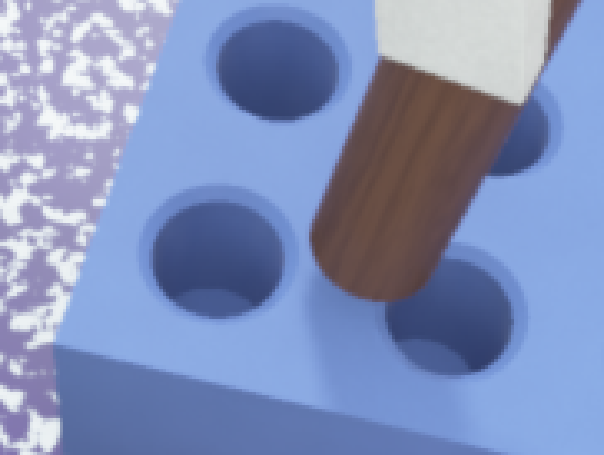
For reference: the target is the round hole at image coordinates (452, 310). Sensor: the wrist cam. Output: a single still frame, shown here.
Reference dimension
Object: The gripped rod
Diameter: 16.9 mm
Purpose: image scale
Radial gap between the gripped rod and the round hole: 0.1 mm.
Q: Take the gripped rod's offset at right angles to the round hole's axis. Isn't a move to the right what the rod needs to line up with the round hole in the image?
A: Yes

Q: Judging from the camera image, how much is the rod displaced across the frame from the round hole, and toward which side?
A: 12.2 mm toward the left

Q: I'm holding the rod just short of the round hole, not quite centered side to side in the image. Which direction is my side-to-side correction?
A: Rightward.

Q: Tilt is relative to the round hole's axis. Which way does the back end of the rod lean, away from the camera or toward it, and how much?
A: Away from the camera, 6.1 degrees.

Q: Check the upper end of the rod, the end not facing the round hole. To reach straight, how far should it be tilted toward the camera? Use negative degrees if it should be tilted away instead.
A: 6.1°

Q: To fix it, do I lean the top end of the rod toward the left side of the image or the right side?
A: Left side

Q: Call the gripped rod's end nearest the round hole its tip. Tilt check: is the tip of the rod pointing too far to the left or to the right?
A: left

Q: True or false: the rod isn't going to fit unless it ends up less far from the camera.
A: True
